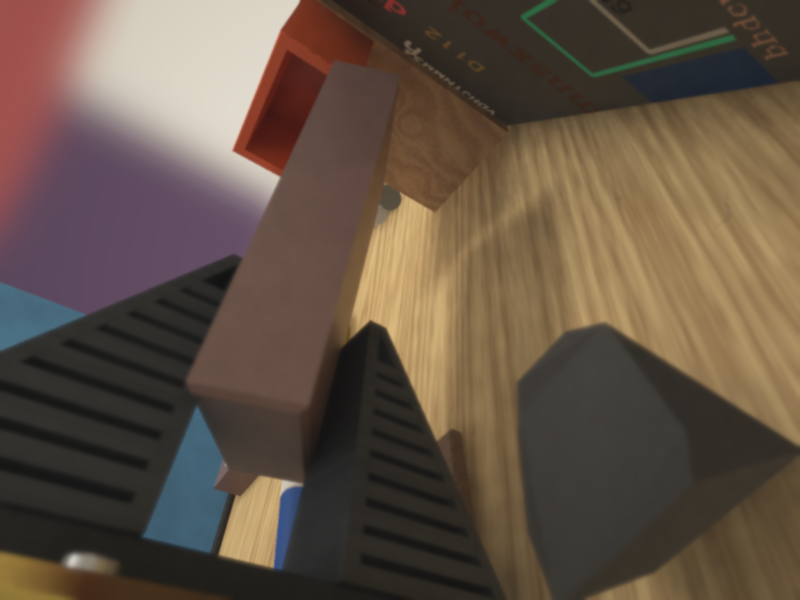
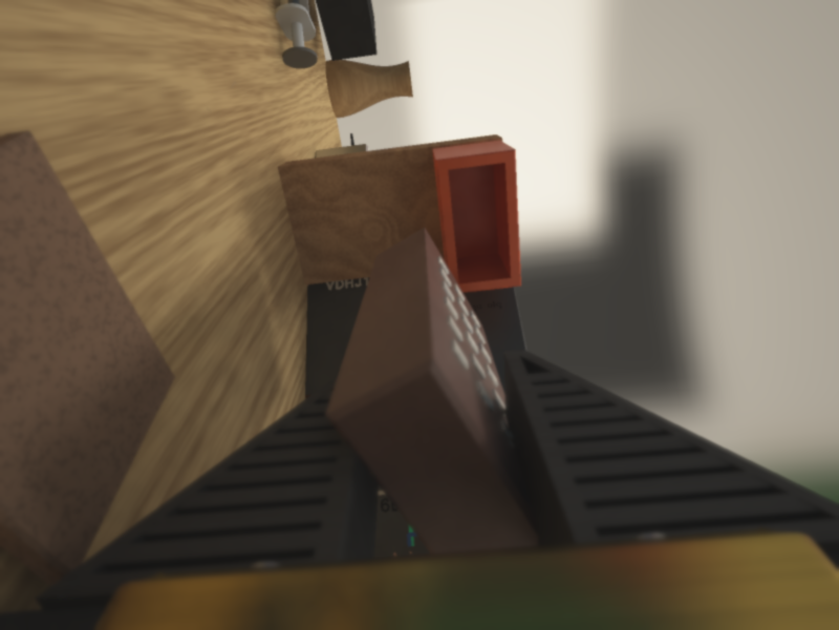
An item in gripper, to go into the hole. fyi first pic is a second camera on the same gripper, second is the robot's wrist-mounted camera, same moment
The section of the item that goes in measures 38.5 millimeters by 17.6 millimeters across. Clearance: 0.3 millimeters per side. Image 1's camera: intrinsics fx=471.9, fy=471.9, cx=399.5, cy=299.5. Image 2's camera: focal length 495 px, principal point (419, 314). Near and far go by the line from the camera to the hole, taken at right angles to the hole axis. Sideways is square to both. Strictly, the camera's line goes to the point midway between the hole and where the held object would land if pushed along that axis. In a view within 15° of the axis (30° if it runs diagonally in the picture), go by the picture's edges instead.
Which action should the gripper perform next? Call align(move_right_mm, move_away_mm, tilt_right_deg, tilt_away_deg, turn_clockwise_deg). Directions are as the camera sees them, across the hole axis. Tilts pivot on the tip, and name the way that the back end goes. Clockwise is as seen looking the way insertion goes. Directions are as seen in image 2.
align(21.1, -13.8, -1, 4, 23)

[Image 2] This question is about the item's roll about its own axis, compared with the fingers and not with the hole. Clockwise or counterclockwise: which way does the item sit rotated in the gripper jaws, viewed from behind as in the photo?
Counterclockwise

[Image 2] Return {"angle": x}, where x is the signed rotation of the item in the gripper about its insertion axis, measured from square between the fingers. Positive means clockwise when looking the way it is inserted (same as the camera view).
{"angle": -25}
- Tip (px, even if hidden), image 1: (362, 129)
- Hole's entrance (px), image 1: (290, 119)
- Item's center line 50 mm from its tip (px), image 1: (322, 252)
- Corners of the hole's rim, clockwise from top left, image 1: (286, 49), (343, 86), (293, 176), (244, 149)
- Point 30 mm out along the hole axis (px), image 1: (263, 174)
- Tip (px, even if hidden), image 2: (430, 290)
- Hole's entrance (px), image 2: (481, 226)
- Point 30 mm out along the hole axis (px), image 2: (494, 253)
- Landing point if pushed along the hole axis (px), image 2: (430, 279)
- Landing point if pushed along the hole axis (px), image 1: (367, 112)

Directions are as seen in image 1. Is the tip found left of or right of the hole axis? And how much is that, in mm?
Right, 20.7 mm

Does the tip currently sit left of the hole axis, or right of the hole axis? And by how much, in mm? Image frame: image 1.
Right, 20.7 mm

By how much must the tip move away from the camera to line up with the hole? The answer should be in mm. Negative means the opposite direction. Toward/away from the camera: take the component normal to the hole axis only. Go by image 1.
+14.4

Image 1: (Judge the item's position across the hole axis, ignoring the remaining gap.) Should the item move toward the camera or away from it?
away
